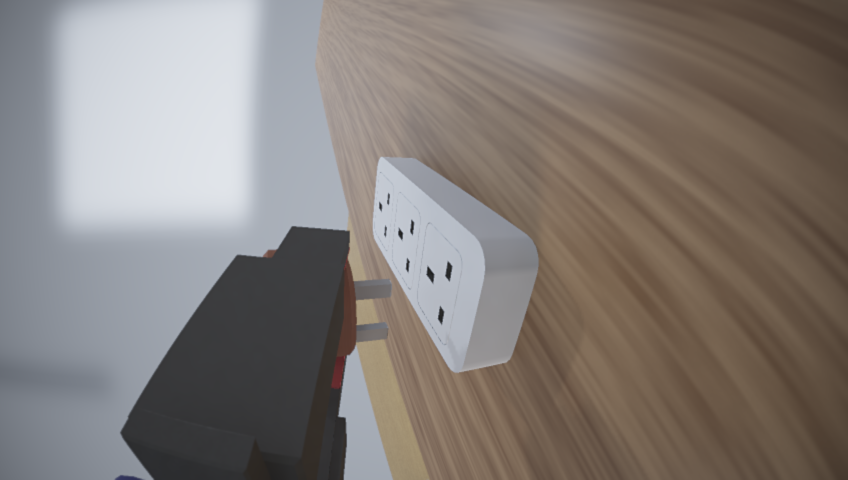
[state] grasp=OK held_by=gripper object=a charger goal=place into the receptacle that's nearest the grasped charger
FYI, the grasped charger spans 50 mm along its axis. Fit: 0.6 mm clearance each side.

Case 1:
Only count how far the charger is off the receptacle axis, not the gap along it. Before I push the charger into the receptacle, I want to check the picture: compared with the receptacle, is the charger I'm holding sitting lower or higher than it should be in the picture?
lower
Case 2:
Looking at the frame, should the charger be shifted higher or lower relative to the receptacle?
Higher
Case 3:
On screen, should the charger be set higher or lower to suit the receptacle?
higher
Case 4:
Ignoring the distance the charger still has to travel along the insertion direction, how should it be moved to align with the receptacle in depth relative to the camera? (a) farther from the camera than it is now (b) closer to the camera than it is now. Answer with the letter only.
b
